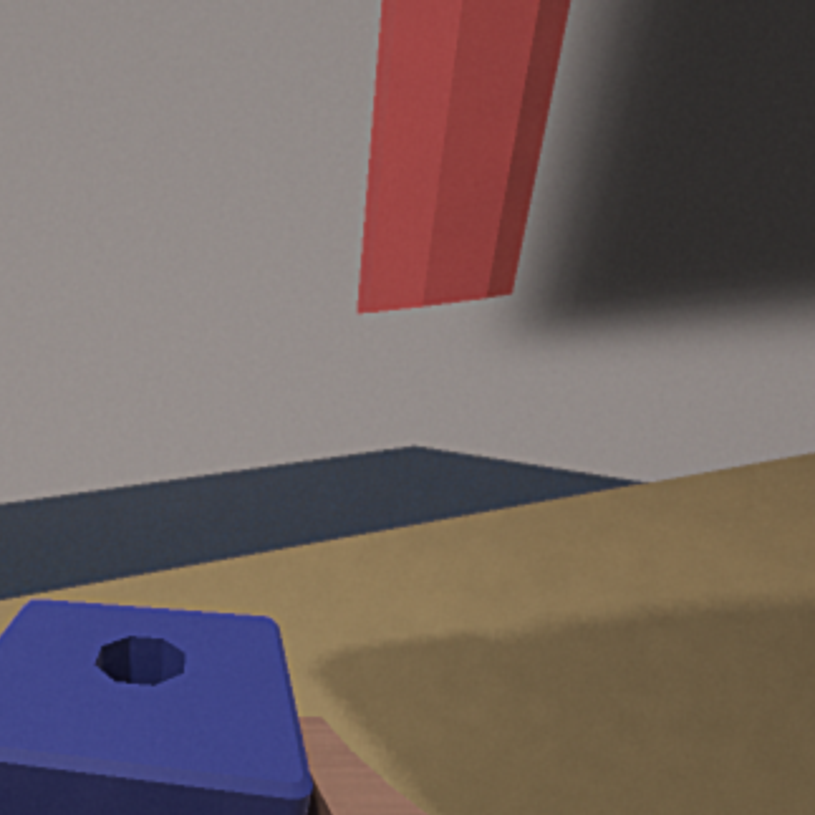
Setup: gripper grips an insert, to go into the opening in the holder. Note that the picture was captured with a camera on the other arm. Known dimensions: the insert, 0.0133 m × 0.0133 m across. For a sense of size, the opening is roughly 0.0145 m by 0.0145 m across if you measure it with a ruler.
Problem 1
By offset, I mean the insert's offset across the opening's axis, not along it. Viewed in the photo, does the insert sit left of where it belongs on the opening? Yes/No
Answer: No
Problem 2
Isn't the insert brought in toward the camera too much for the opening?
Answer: Yes
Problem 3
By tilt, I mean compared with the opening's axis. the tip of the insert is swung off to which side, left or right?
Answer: right
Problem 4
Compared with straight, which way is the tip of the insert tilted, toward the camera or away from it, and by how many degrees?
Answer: Away from the camera, 3°
